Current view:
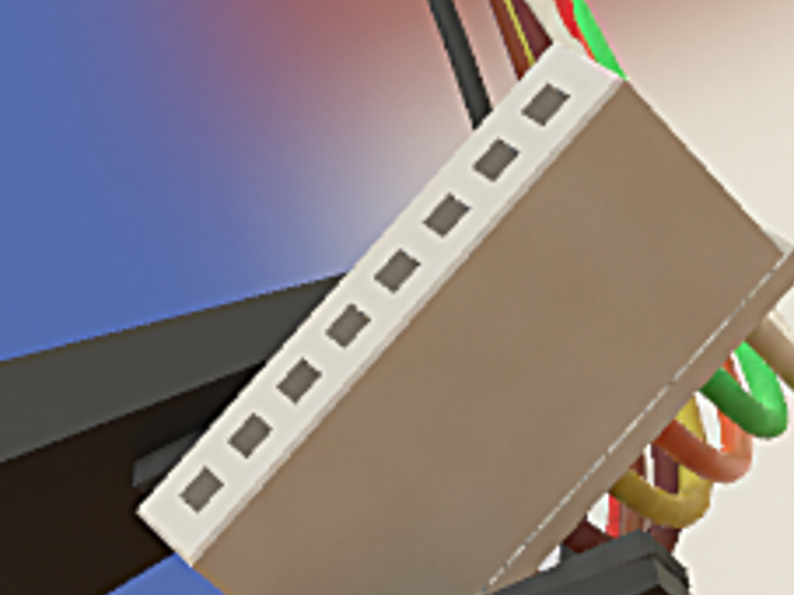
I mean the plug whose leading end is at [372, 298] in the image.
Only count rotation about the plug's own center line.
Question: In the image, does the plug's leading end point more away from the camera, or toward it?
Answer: toward
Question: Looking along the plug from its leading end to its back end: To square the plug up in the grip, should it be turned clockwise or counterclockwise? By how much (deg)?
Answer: 32° clockwise
